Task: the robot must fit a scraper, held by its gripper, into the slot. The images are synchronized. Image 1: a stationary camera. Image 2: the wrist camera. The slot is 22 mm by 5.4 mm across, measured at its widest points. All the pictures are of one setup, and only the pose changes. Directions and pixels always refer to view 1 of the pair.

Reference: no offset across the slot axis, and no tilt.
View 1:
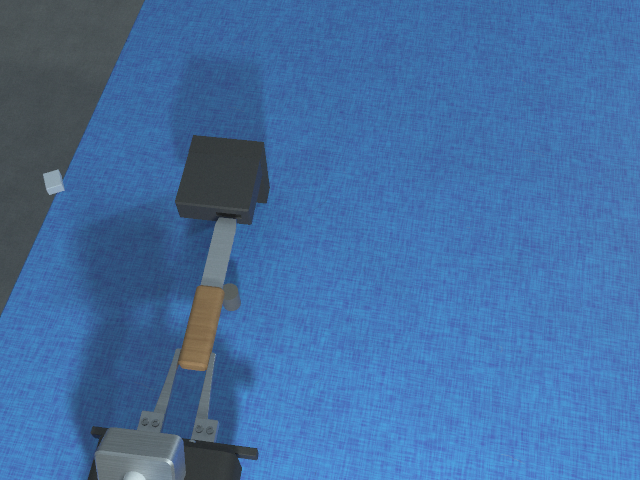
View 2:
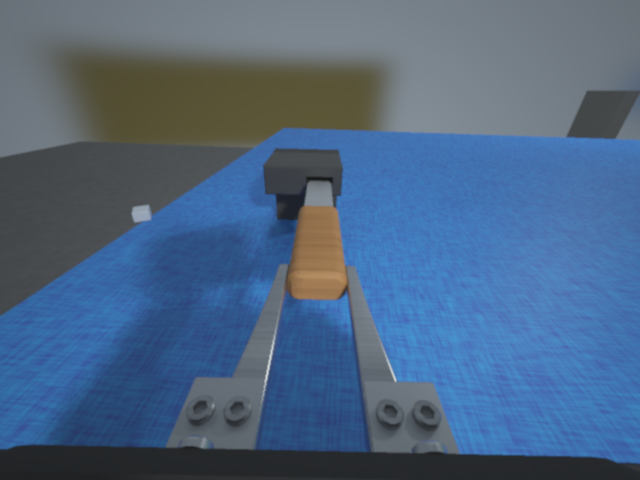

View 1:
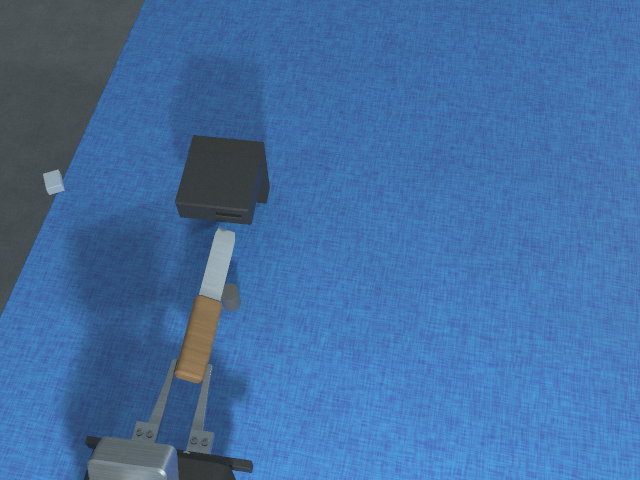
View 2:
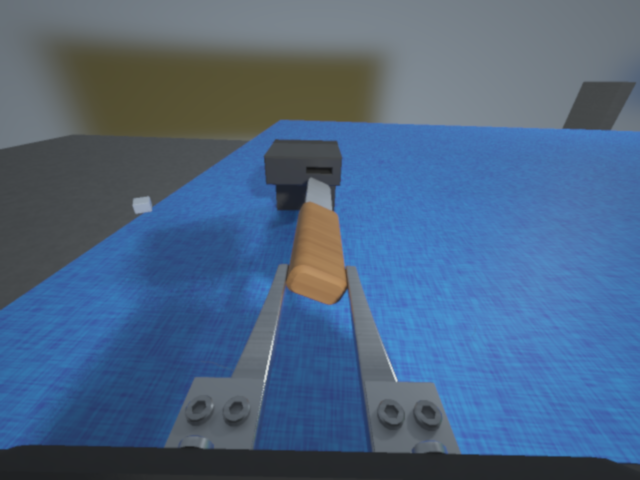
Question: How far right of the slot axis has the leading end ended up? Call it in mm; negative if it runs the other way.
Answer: 2
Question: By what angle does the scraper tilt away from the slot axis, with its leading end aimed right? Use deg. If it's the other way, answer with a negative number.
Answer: 1
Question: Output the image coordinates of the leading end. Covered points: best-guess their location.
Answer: (226, 230)
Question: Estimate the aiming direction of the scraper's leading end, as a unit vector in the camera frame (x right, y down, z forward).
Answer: [0.15, -0.84, 0.53]

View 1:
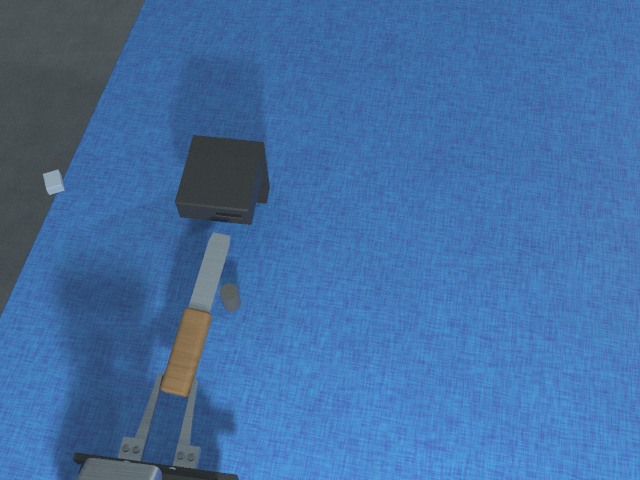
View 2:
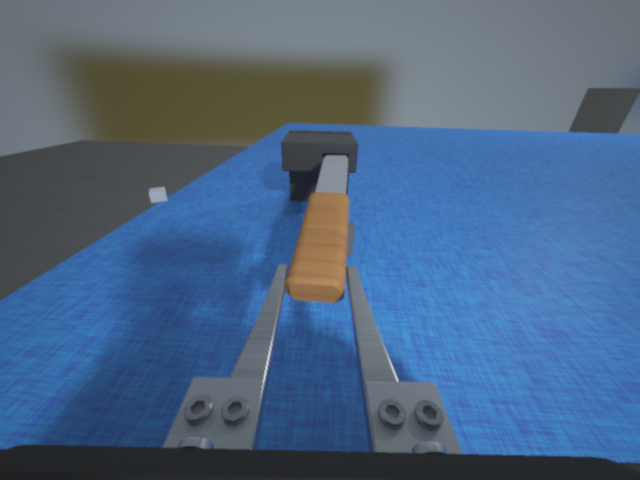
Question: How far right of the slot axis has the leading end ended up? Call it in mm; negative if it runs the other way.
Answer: -2
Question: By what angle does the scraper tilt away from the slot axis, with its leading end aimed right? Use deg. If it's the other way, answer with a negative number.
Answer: 3
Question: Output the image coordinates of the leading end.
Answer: (221, 234)
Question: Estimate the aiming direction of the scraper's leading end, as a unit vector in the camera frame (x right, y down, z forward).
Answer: [0.23, -0.91, 0.34]

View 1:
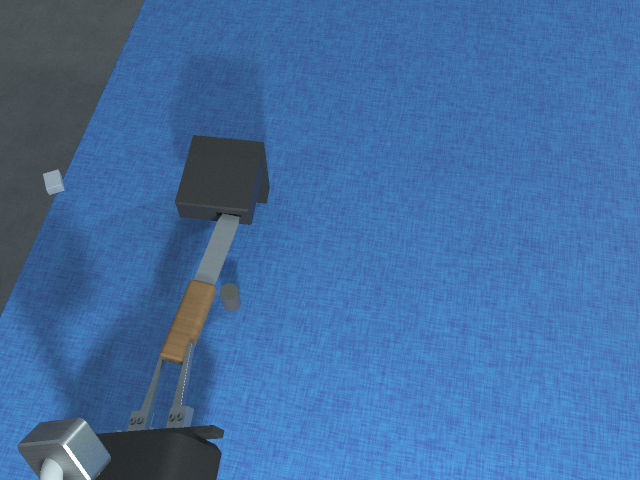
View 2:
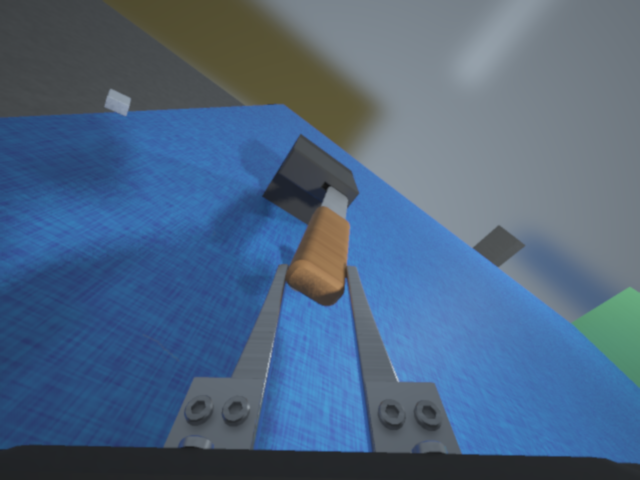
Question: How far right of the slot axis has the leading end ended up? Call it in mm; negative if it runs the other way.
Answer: 2
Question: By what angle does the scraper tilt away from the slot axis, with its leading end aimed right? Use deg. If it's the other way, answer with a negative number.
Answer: 8
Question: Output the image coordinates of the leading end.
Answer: (231, 215)
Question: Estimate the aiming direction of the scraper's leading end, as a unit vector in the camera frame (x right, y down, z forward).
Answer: [0.28, -0.83, 0.48]

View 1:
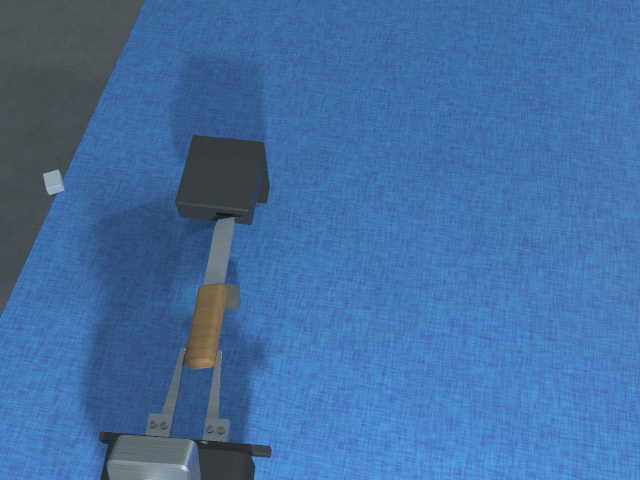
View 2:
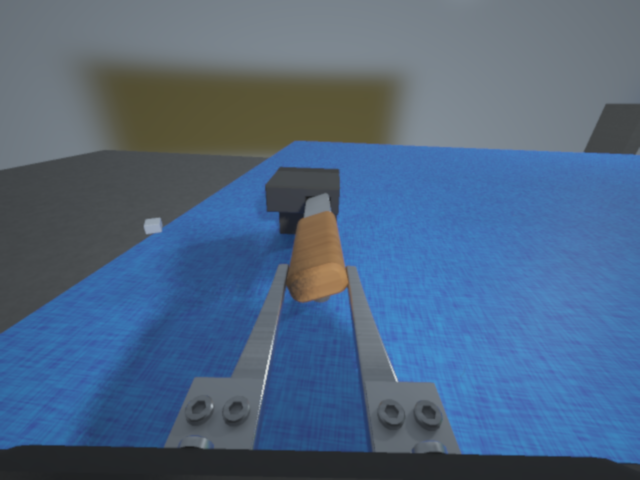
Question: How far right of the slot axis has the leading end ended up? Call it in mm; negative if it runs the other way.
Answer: -1
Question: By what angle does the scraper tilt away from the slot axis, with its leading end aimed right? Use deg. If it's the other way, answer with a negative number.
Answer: -2
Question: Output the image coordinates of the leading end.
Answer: (226, 218)
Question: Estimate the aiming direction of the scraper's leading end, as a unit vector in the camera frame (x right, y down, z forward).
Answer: [0.08, -0.82, 0.57]
